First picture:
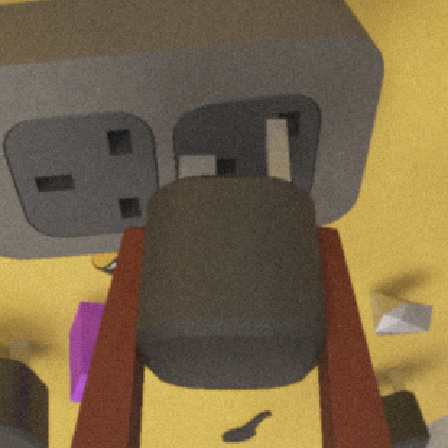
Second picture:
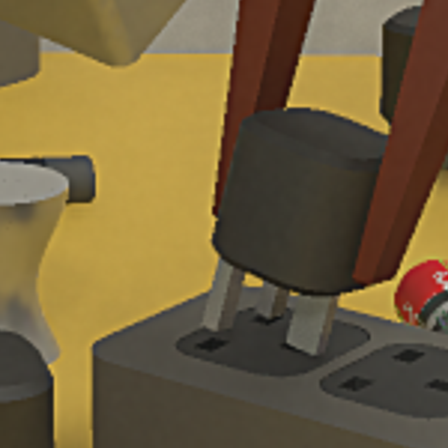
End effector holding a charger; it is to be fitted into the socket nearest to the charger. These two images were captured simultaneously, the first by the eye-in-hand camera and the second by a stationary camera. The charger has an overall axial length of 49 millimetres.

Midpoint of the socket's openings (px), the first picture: [247, 164]
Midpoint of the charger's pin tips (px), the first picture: [231, 159]
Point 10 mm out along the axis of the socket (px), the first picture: [256, 193]
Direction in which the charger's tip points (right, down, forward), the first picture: [0.00, -0.70, 0.71]
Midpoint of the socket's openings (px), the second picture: [274, 340]
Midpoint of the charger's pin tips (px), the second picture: [277, 337]
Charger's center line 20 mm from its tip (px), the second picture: [299, 255]
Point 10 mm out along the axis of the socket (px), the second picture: [274, 299]
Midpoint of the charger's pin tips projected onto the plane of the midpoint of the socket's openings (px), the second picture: [276, 351]
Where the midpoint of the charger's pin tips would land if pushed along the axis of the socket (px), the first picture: [228, 148]

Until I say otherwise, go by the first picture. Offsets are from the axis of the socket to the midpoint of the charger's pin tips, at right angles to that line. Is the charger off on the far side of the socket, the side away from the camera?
No

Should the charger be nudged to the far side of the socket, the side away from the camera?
Yes

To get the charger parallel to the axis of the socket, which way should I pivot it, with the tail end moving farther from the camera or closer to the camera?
Closer

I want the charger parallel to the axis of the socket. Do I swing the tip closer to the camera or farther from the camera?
Farther

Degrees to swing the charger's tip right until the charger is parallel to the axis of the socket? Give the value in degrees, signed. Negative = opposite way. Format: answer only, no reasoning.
-11

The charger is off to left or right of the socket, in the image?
Left

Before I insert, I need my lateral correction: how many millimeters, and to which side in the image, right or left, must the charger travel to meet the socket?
3 mm, right

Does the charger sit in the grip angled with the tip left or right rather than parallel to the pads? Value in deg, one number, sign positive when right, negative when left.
0

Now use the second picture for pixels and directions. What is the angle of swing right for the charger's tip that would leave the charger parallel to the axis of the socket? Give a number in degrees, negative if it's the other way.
13

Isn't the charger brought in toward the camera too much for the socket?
Yes

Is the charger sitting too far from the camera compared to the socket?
No
